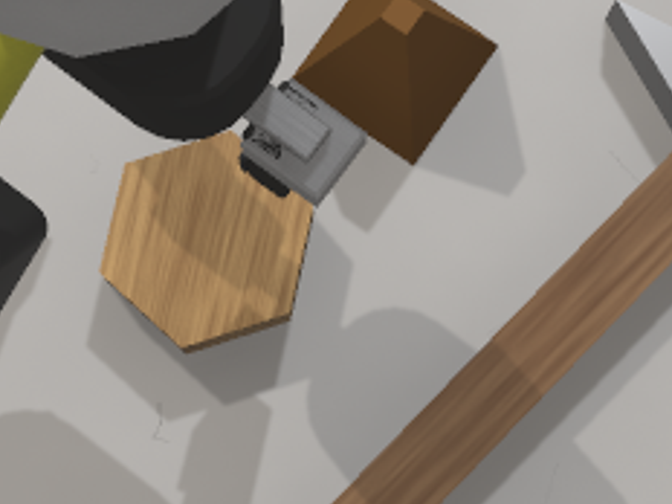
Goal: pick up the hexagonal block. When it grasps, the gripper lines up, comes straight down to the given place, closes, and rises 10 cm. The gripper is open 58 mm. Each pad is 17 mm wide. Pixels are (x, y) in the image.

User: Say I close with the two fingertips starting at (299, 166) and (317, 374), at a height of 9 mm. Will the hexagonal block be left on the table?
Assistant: Yes
